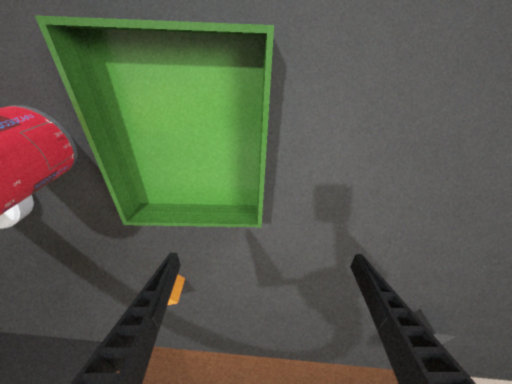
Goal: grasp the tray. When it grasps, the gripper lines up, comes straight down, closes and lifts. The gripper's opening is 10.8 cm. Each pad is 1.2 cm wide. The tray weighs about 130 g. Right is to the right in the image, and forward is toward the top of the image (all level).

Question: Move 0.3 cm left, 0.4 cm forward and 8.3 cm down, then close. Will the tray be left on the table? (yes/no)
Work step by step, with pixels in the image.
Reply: Open fingertips: [201, 182] and [316, 184]
Their height above the table: 2.7 cm
Way in: clear.
The fingers overlap it by 0.8 cm from their tips.
Width at the pads: 0.3 cm
Once gripped, the pads press on it head-on.
Weight: about 130 g
Center of mass: [187, 140], 7.6 cm horizontally from the middle of where it's gripped
The pads can hold that.
Answer: no
